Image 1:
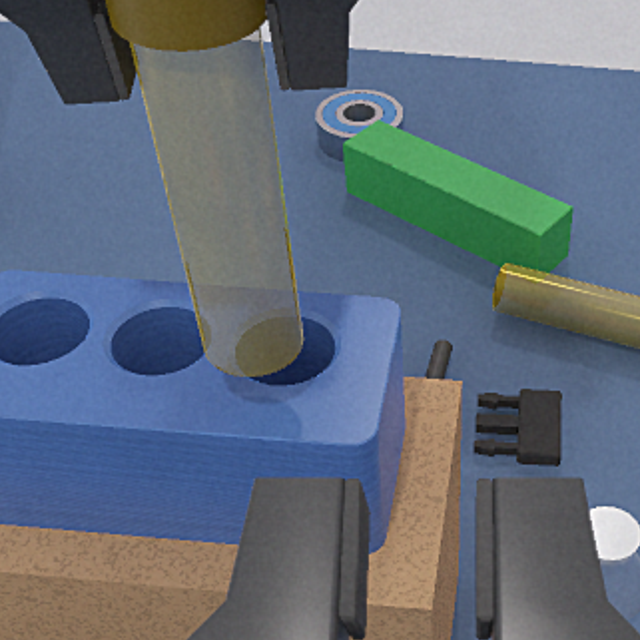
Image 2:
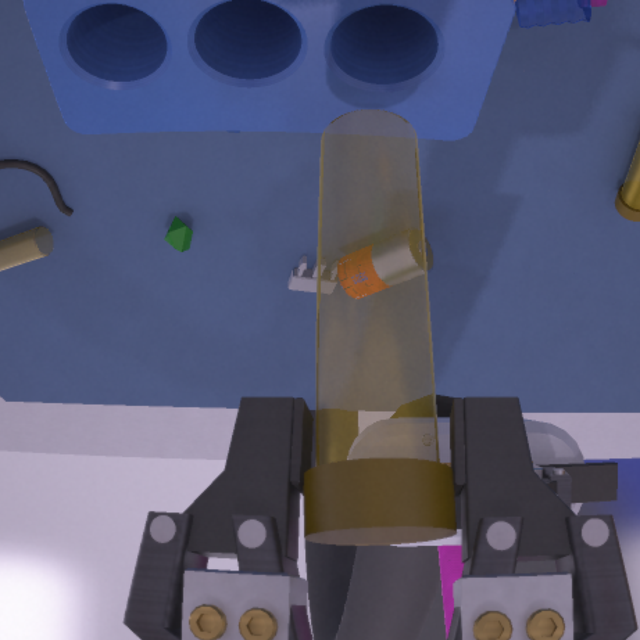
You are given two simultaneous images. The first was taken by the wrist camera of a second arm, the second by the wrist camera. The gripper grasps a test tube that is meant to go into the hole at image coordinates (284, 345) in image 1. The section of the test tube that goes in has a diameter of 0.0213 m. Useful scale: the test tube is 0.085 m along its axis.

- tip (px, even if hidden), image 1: (254, 344)
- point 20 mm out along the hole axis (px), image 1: (274, 280)
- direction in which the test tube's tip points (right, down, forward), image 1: [-0.02, 0.65, 0.76]
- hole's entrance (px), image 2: (384, 50)
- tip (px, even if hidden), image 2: (369, 139)
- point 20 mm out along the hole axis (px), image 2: (386, 113)
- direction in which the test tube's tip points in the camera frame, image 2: [-0.05, -0.93, 0.36]
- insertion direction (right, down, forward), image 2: [-0.05, -0.93, 0.36]
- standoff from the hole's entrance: 14.0 mm
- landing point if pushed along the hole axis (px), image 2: (368, 96)
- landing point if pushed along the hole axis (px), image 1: (263, 389)

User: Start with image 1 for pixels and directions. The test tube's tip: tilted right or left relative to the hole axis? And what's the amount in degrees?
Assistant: 0 degrees

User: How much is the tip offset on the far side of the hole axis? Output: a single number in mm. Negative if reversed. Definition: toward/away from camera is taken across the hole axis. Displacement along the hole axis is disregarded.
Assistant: -13.2

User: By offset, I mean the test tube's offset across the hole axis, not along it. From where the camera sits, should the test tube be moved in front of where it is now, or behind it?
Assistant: behind
